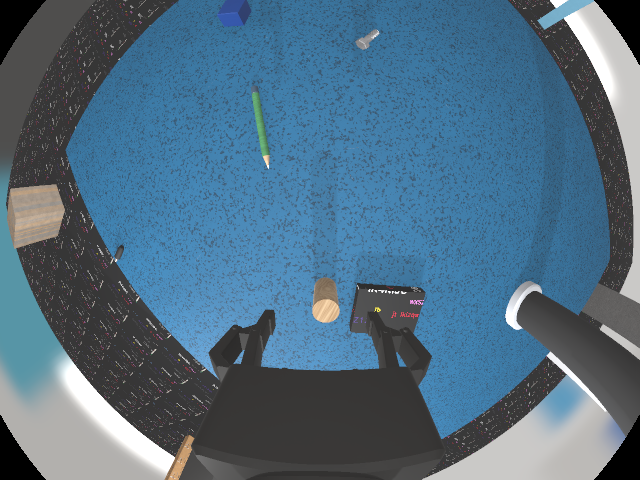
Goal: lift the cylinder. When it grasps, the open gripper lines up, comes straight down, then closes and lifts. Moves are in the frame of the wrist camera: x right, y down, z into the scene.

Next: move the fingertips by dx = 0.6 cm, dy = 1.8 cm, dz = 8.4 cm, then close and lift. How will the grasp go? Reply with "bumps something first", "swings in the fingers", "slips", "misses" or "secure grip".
slips

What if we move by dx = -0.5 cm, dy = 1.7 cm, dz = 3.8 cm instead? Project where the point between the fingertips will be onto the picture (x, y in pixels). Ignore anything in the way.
[315, 322]

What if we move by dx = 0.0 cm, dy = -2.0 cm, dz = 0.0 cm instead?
[320, 296]

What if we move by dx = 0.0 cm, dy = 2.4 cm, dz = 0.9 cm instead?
[320, 340]
